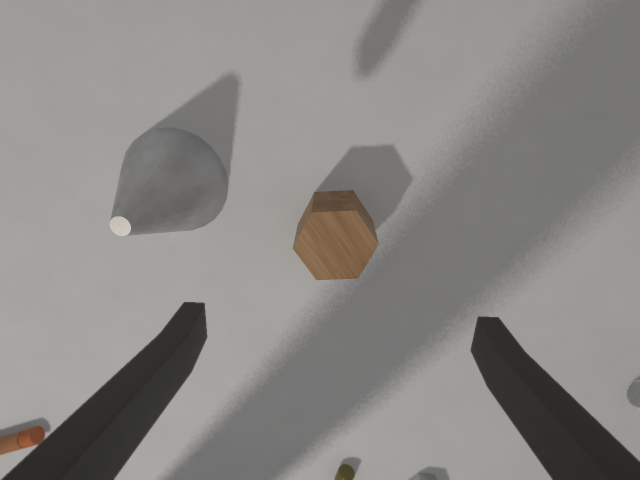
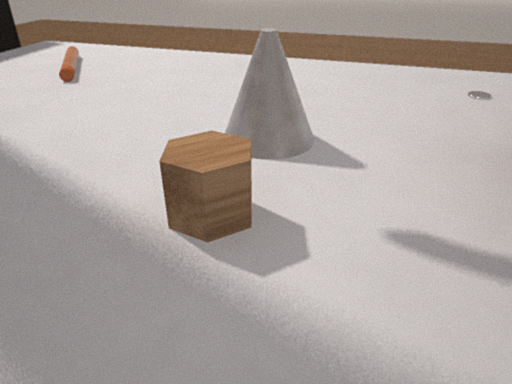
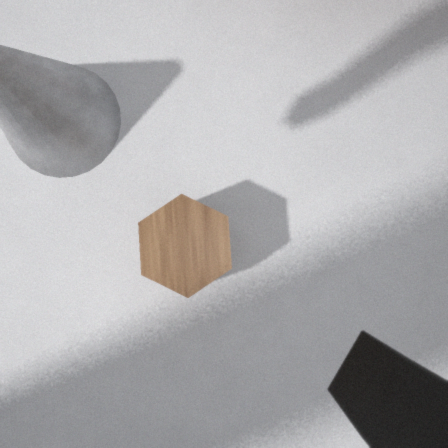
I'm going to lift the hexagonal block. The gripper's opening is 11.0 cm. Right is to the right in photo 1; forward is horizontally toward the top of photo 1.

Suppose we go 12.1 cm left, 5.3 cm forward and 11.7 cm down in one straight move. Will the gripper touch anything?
Yes
